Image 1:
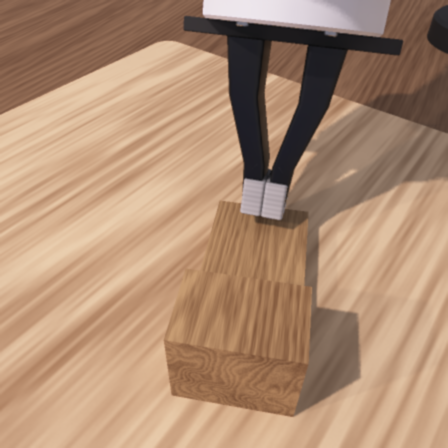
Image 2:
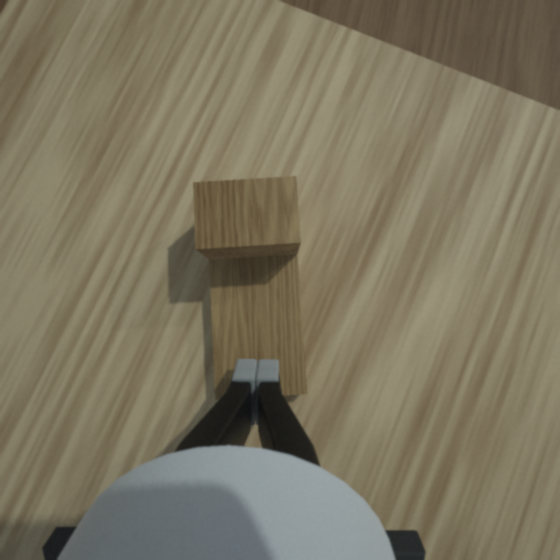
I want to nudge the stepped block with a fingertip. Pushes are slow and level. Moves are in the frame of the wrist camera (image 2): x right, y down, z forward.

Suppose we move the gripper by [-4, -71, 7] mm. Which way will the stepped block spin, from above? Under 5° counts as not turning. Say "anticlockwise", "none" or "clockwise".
none

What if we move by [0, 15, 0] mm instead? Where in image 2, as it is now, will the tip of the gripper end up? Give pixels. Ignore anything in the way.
[257, 412]

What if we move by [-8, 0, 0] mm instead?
[242, 381]

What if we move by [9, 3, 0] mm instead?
[276, 387]

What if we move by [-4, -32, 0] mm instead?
[248, 316]

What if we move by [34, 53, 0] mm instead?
[328, 491]
